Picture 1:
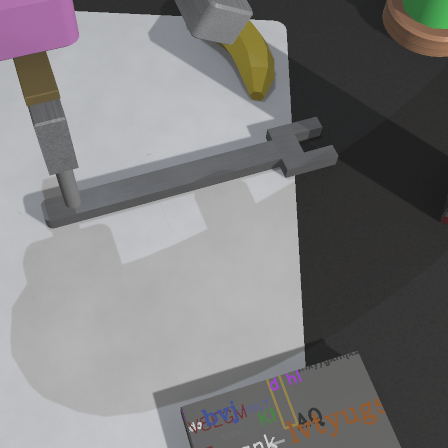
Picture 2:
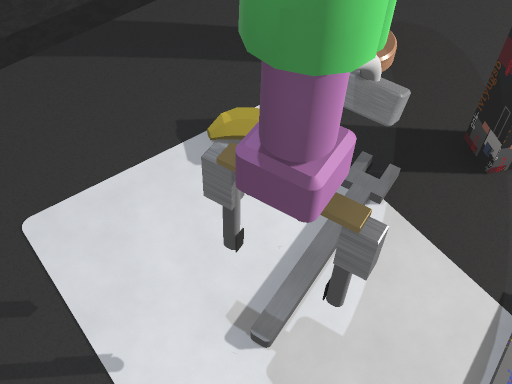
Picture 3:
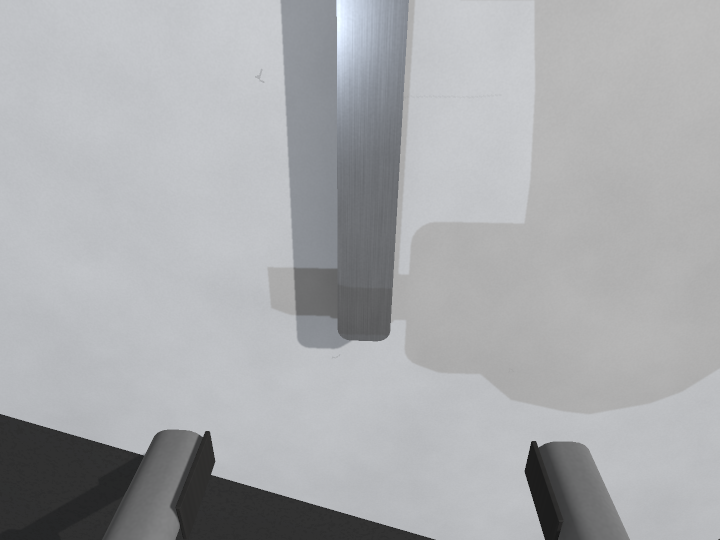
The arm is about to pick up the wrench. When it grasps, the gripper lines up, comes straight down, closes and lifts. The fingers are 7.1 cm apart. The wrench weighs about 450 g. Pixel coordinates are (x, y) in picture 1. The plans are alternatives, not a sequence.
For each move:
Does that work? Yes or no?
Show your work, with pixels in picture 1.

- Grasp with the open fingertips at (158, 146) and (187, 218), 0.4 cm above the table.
Way in: clear.
The fingers overlap it by 0.8 cm from their tips.
Width at the pads: 1.9 cm
Once gripped, the pads press on it head-on.
Weight: about 450 g
Center of mass: (205, 172), 2.6 cm horizontally from the middle of where it's gripped
The pads can hold that.
Answer: Yes

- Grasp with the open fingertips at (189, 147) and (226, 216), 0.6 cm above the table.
Way in: clear.
The fingers overlap it by 0.6 cm from their tips.
Width at the pads: 1.9 cm
Once gripped, the pads press on it head-on.
Weight: about 450 g
Center of mass: (205, 172), 0.2 cm horizontally from the middle of where it's gripped
The pads can hold that.
Answer: Yes

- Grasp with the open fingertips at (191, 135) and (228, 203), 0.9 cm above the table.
Way in: clear.
The fingers overlap it by 0.3 cm from their tips.
Width at the pads: 1.9 cm
Once gripped, the pads press on it about 5° from head-on.
Weight: about 450 g
Center of mass: (205, 172), 0.4 cm horizontally from the middle of where it's gripped
The pads can hold that.
Answer: Yes
